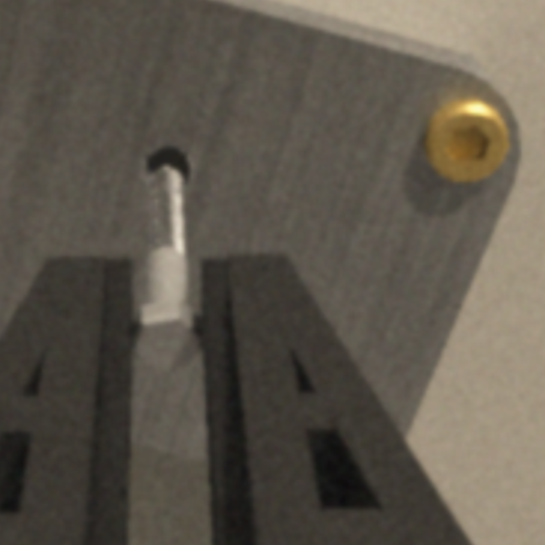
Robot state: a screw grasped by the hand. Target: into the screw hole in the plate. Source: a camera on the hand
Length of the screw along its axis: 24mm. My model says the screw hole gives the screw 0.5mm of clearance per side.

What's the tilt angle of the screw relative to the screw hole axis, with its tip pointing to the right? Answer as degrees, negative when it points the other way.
-3

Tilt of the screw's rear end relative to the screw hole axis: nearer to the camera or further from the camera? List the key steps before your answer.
Tip at (165, 183)
20 mm back along its center line: (167, 316)
If it were straight, that would be at (154, 285)
The difference has a component of 29.9 px further from the camera
At about 12.81 px/mm, that's 29.9 / 12.81 = 2.3 mm
Its rear end leans asin(2.3 / 20) = 7° that way, so its tip points nearer to the camera
So: Further

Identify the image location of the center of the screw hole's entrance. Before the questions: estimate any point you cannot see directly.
(168, 170)

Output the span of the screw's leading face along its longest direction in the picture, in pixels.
36 px

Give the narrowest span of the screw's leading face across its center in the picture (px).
32 px

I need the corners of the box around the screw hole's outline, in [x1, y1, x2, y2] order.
[145, 148, 191, 192]

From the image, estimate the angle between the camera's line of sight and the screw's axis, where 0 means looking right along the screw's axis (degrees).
28°

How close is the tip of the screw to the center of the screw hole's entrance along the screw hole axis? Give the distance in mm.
4.5 mm

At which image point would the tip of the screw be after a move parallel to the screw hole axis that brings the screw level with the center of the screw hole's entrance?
(167, 164)
